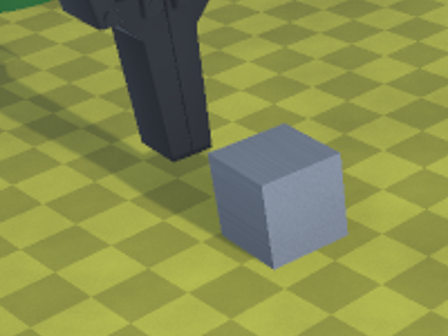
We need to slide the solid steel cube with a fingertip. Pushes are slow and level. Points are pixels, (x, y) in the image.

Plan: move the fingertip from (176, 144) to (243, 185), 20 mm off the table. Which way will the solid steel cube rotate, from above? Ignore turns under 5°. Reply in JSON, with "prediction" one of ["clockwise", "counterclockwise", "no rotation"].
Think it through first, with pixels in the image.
In the image, it goes mostly right.
The center of mass is at (279, 195). Projected to the push's height, it's at (277, 183).
The push's line passes below the center of mass.
Pushing right, below the center of mass, turns it counterclockwise.
Answer: {"prediction": "counterclockwise"}
